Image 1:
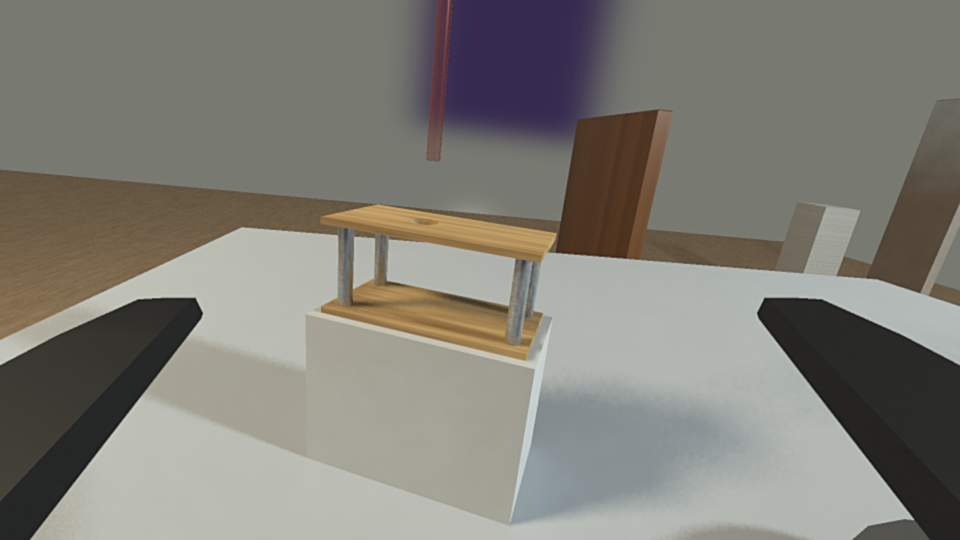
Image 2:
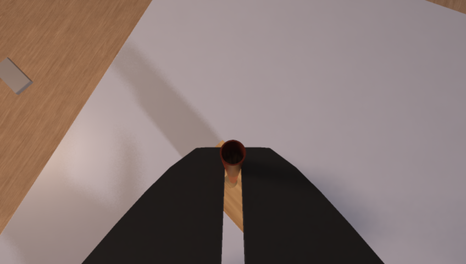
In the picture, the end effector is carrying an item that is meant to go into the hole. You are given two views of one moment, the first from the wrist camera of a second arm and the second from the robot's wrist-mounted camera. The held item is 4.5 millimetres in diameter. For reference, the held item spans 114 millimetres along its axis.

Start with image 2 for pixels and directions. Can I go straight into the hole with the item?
Yes. It's lined up and straight, so push it straight in.
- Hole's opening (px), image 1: [423, 221]
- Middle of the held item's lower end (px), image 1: [433, 160]
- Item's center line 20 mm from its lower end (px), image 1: [438, 94]
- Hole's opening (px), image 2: [230, 181]
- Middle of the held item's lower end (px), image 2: [233, 179]
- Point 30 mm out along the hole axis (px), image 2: [229, 179]
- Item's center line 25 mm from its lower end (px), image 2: [233, 178]
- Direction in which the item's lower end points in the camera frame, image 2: [0.00, 0.24, 0.97]
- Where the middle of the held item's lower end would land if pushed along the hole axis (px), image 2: [233, 181]
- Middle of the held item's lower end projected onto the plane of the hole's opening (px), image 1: [428, 221]
